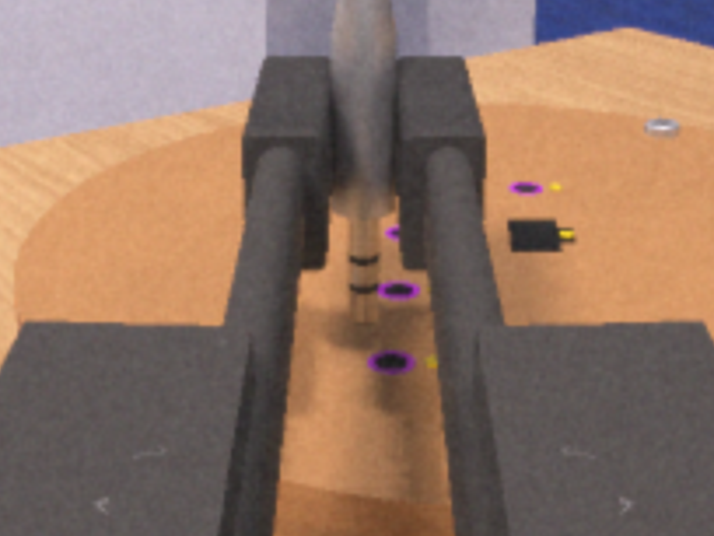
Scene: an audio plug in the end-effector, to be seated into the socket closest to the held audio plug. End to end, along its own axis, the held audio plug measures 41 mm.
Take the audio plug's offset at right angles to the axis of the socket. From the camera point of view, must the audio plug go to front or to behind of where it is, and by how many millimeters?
To front, 3.7 mm
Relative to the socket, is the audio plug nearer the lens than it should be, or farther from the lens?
Farther
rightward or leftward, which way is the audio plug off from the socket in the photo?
leftward
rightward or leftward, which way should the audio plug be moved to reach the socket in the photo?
rightward
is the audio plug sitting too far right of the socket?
no
